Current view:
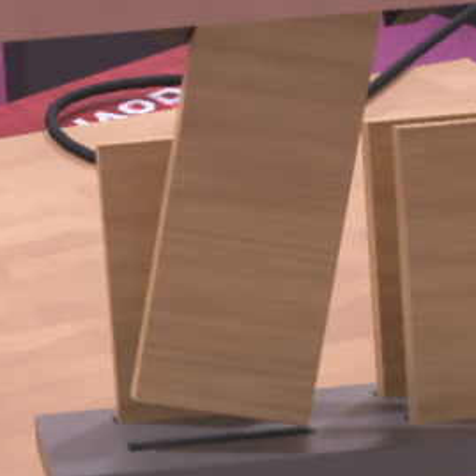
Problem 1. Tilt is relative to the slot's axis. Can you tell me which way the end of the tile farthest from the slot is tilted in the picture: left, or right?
Right
